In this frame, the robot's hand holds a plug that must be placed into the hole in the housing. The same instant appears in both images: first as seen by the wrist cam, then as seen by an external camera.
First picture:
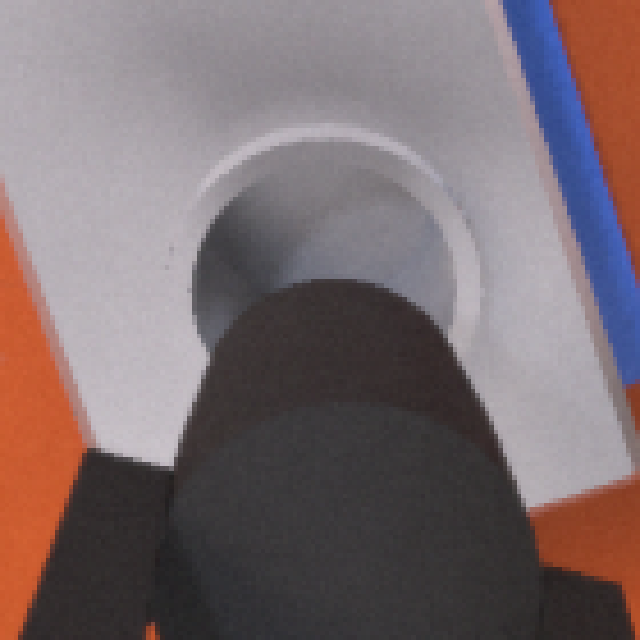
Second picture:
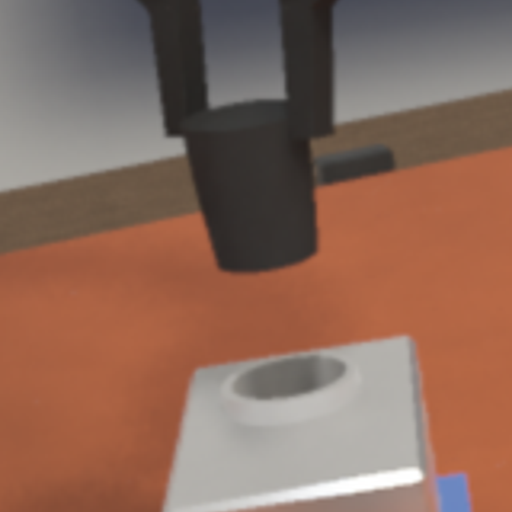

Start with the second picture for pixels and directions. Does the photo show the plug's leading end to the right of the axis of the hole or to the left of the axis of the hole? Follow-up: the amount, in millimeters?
0 mm

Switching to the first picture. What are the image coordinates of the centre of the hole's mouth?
(324, 291)

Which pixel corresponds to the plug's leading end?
(332, 405)

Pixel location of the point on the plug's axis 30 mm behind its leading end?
(343, 547)

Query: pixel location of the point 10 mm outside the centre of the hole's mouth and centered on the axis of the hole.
(326, 323)

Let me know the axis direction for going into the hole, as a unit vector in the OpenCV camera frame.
[-0.05, -0.15, 0.99]

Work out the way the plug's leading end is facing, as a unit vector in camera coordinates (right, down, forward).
[-0.05, -0.15, 0.99]

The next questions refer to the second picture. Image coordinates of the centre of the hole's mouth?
(289, 377)

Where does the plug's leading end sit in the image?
(268, 256)

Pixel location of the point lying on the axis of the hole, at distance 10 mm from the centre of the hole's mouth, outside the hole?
(282, 340)

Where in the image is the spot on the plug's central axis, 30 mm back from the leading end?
(248, 142)

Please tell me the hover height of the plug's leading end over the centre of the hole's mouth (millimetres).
33 mm

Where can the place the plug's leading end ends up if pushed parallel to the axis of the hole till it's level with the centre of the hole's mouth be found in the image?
(289, 377)

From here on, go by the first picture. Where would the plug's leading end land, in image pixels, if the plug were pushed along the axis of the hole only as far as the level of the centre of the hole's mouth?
(323, 291)
